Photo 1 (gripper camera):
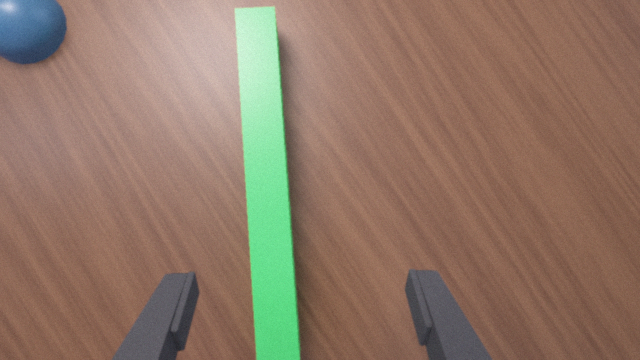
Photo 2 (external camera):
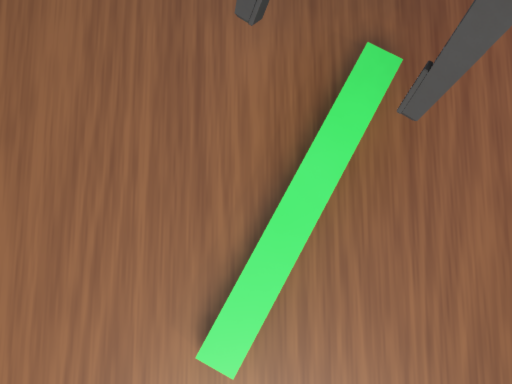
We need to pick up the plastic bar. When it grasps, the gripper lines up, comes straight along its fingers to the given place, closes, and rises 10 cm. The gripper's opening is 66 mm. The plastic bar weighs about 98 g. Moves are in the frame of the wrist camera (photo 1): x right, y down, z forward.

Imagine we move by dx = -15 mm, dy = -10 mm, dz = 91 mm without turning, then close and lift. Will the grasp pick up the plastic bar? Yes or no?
Yes

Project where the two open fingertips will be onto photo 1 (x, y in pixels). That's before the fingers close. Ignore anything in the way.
(222, 220) and (342, 219)

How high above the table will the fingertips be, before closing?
14 mm

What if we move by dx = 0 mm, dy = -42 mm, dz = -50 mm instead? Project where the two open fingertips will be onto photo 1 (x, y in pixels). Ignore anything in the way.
(111, 126) and (465, 127)

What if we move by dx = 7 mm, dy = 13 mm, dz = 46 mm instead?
(247, 283) and (398, 281)
